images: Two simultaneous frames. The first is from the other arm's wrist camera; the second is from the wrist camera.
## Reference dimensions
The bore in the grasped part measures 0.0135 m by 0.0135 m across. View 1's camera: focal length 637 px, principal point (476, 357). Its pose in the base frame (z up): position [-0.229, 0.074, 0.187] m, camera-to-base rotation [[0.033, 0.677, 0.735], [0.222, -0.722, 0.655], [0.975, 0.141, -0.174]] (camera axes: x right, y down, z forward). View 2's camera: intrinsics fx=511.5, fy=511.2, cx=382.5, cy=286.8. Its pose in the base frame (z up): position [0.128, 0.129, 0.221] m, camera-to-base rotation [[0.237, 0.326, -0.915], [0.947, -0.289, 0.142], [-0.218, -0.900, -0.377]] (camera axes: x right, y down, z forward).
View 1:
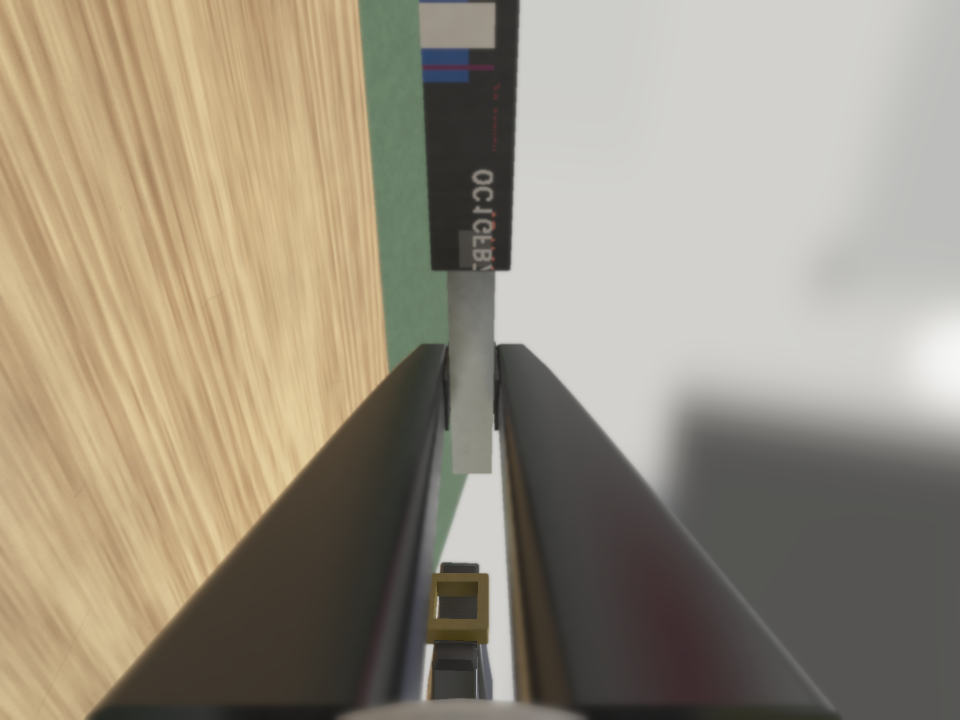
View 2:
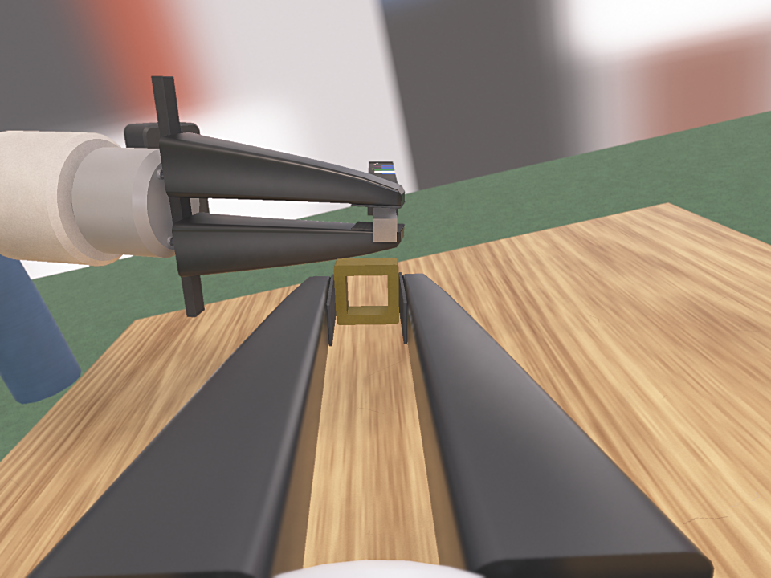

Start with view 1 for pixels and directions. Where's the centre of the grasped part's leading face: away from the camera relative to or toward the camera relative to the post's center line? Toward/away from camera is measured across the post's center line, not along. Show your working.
View 1: leading end at (456, 599), post at (472, 460)
View 2: leading end at (367, 287), post at (384, 230)
Let g be the gap along the axis, d the offset away from view 1's camera, and s the offset to the right in view 1
s ≈ -5.5 mm
In view 1 it looks 43.0 mm out along the axis: 0.72 g - 0.69 d - 0.01 s = 43.0
In view 2 it looks -7.1 mm across the axis (right is positive): 0.99 d + 0.11 s = -7.1
Solving: g = 53.4 mm, d = -6.6 mm
So: toward
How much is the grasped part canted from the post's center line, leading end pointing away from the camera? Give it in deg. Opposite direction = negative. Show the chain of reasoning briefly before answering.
Leading end at (456, 599)
10 mm back along its center line: (457, 619)
If it were straight, that would be at (456, 618)
The difference has a component of 0.7 px toward the camera
At about 2.8 px/mm, that's 0.7 / 2.8 = 0.2 mm
Its tail end leans asin(0.2 / 10) = 1° that way, so its leading end points away from the camera
So: +1
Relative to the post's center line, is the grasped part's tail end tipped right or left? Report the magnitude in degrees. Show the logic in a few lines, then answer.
Leading end at (456, 599)
10 mm back along its center line: (457, 619)
If it were straight, that would be at (456, 618)
The difference has a component of 0.8 px right
At about 3.1 px/mm, that's 0.8 / 3.1 = 0.3 mm
Its tail end leans asin(0.3 / 10) = 2° that way, so its leading end points left
So: right, 2 deg
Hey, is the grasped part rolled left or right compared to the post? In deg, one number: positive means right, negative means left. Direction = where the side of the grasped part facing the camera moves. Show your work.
Across its leading end, its midline runs from (423, 599) to (488, 599)
Matched to the post, that would run from (423, 600) to (488, 599)
So it's rolled about 1° left
So: -1
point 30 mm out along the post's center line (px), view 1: (472, 533)
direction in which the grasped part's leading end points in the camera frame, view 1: [-0.03, -0.84, -0.55]
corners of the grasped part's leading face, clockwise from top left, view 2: (335, 258), (398, 257), (398, 315), (338, 315)
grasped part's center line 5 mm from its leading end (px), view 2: (367, 292)
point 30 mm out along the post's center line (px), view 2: (386, 251)
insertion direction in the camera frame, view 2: [-0.02, -0.37, 0.93]
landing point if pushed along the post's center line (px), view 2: (369, 242)
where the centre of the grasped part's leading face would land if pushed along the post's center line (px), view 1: (452, 478)
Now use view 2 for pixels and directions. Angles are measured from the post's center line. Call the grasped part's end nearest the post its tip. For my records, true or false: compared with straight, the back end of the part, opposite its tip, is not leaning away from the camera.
True
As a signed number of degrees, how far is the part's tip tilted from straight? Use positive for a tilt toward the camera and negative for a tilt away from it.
-2°
